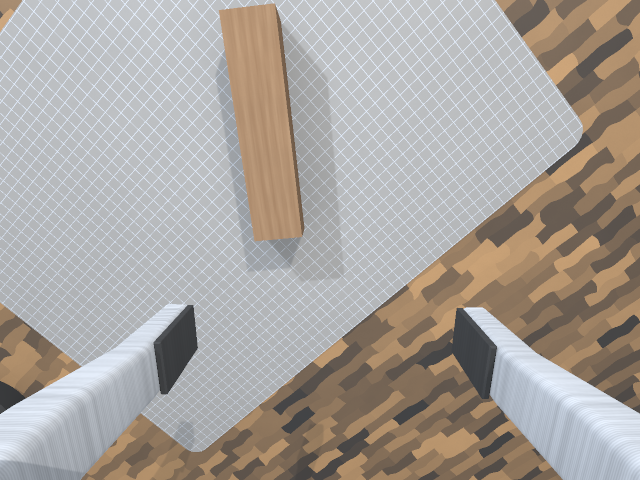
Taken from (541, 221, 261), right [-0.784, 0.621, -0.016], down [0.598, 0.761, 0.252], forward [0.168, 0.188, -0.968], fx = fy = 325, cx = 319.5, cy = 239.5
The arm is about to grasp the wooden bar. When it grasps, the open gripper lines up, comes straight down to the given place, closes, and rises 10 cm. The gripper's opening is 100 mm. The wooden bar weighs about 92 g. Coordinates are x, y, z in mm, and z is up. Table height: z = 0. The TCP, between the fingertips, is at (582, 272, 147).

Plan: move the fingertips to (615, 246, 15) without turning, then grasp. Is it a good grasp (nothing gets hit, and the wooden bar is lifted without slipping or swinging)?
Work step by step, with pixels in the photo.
Open fingertips: (207, 240) and (335, 241)
Their height above the table: 15 mm
Way in: clear.
The fingers overlap it by 13 mm from their tips.
Width at the pads: 35 mm
Once gripped, the pads press on it head-on.
Weight: about 92 g
Center of mass: (267, 134), 74 mm horizontally from the middle of where it's gripped
The pads can hold that.
Answer: Yes

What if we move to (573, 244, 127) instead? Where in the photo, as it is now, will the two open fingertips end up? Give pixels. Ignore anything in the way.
(184, 246) and (417, 248)
